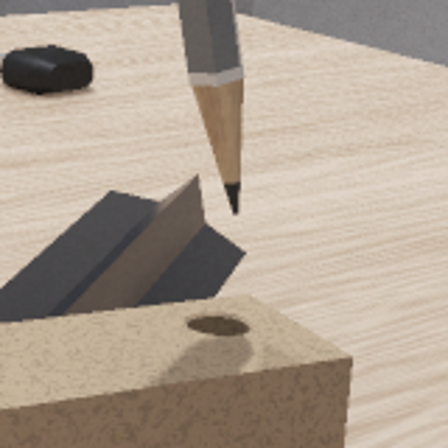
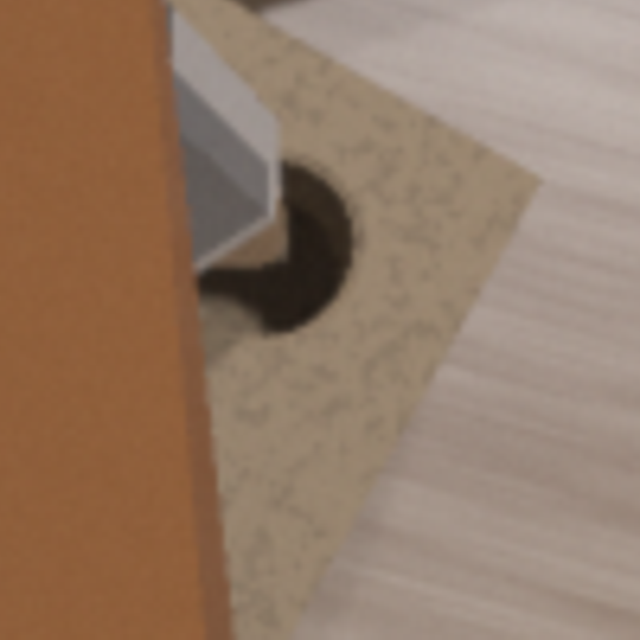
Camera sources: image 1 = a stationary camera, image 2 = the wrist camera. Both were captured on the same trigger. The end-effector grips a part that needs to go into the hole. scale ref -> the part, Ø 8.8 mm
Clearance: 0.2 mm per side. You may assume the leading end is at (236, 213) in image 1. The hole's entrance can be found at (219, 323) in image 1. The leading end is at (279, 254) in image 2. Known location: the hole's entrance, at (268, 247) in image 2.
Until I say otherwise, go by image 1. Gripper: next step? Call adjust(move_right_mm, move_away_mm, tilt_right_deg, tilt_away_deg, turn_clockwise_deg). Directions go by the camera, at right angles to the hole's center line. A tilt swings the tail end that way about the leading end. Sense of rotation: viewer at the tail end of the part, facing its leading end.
adjust(-1.2, 0.2, 12, 7, 0)
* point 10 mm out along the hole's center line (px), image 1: (224, 258)
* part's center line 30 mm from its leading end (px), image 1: (207, 11)
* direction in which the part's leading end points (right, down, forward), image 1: [0.11, 0.90, 0.42]
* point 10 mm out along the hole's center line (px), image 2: (270, 237)
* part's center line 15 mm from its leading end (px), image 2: (218, 199)
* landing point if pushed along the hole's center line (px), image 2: (274, 270)
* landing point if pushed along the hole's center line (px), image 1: (227, 324)
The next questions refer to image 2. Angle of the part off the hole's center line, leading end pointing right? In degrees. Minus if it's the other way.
+12
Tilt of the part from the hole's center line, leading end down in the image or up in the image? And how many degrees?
down, 6°
